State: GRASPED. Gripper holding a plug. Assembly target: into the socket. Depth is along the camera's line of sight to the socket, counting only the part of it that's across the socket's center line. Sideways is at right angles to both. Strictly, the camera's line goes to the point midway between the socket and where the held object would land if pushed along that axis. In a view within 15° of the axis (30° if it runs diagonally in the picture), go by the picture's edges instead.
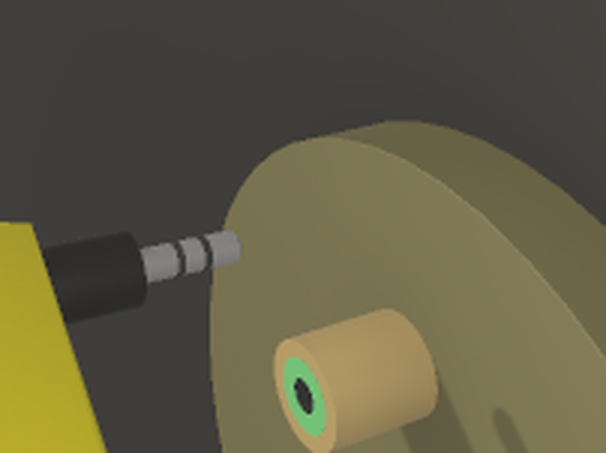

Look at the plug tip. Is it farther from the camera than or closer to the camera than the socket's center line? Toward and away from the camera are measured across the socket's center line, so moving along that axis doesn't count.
closer
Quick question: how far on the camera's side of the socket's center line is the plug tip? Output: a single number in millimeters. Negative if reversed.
11
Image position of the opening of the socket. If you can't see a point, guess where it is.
[304, 395]
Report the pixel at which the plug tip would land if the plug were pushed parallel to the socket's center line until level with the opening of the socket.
[299, 228]
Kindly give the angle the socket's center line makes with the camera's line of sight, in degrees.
61°
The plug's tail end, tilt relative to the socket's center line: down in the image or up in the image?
up
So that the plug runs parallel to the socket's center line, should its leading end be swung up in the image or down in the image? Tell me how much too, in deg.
up, 2°
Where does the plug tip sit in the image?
[235, 245]
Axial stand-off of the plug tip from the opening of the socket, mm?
9 mm
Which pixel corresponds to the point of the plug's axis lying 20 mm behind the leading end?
[80, 279]
